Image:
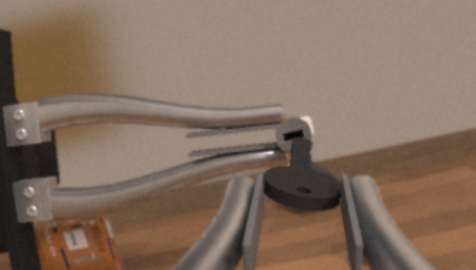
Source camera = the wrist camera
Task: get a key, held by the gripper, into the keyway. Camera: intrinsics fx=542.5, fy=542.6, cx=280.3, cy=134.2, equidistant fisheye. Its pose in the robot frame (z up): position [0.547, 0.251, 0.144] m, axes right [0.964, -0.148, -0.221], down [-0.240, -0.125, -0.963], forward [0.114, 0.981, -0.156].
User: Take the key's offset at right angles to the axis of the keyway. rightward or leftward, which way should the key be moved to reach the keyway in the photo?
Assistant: leftward
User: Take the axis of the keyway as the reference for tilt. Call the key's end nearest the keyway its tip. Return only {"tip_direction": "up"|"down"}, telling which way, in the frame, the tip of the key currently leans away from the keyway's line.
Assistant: {"tip_direction": "up"}
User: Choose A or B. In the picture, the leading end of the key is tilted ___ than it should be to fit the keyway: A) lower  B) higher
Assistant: B
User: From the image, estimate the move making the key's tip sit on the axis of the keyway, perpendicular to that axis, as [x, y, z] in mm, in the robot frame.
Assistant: [-2.8, 0.8, 2.1]
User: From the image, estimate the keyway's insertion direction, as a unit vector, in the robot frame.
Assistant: [0.19, 0.98, -0.10]
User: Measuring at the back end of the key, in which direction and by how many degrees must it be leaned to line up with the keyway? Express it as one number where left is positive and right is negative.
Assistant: +1.6°
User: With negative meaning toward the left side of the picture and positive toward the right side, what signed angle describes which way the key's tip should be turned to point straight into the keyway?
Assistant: +1.6°
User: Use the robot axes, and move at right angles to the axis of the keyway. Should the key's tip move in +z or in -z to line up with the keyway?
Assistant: +z
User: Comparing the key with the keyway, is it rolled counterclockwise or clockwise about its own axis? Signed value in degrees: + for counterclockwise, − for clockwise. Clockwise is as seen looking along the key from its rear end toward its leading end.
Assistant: -23.8
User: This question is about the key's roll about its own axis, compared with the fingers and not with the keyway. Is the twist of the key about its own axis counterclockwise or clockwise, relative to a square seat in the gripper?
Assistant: clockwise
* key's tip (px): (302, 141)
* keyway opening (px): (293, 135)
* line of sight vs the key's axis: 17.0°
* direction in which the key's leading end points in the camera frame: [0.04, -0.28, 0.96]
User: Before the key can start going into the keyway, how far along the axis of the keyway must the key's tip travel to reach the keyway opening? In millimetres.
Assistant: Hard to tell from nearly end-on: about 4 to 25 mm. A look from the side would settle it.
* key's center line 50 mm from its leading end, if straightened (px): (297, 157)
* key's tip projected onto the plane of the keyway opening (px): (302, 139)
